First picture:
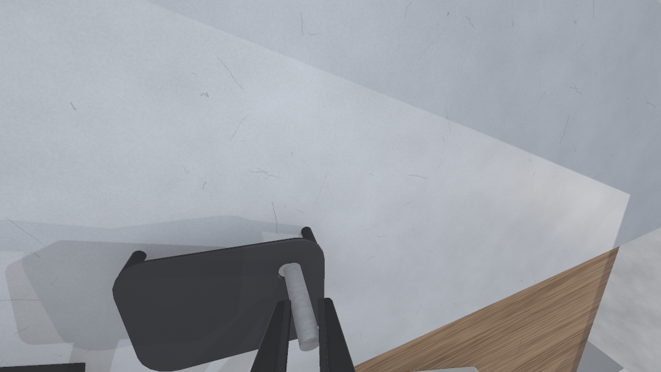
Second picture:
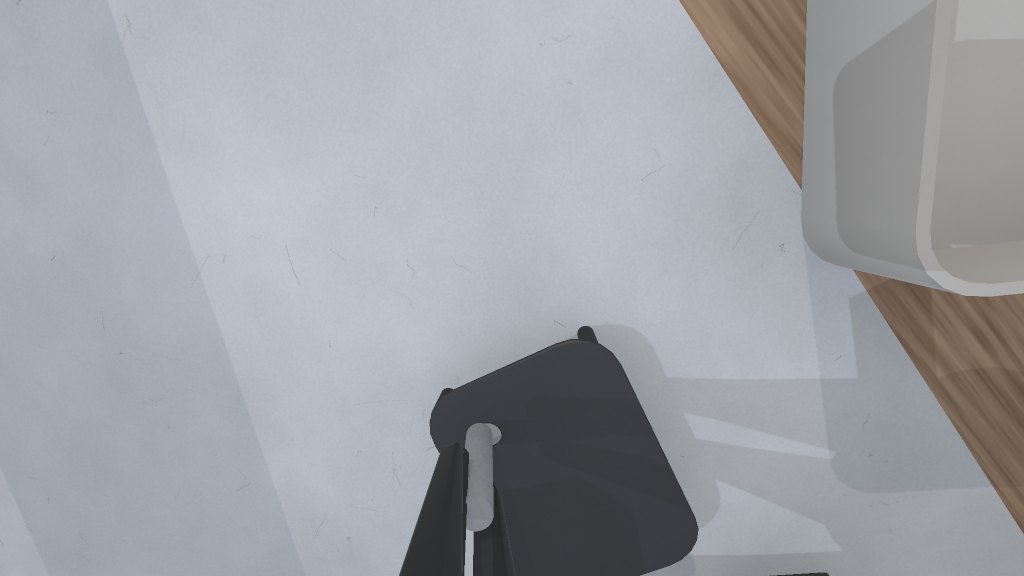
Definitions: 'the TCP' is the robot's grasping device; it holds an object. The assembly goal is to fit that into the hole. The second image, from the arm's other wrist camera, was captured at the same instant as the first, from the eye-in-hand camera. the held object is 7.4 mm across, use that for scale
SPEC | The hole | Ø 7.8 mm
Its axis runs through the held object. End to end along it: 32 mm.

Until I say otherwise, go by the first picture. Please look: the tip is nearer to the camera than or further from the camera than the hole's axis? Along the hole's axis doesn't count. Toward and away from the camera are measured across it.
Nearer

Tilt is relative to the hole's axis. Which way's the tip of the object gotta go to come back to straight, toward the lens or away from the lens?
Away

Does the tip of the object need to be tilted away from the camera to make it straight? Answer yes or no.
yes

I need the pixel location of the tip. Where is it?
x=292, y=269

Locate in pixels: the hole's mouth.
x=287, y=271

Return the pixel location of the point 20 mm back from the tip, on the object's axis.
x=302, y=311

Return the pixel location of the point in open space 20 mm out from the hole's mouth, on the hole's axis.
x=295, y=308

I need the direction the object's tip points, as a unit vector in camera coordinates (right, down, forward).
[-0.31, -0.50, 0.81]

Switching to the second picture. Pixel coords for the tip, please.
x=479, y=435

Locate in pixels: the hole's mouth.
x=487, y=436

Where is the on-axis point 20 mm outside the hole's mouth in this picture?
x=477, y=487

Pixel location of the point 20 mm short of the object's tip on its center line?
x=477, y=478

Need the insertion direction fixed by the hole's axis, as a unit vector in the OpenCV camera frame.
[0.07, -0.23, 0.97]

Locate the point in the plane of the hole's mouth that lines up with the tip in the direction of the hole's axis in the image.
x=479, y=433

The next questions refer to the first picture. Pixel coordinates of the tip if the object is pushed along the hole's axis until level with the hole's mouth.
x=291, y=268

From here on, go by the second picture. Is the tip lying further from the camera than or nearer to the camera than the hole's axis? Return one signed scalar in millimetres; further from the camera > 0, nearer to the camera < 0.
-0.3
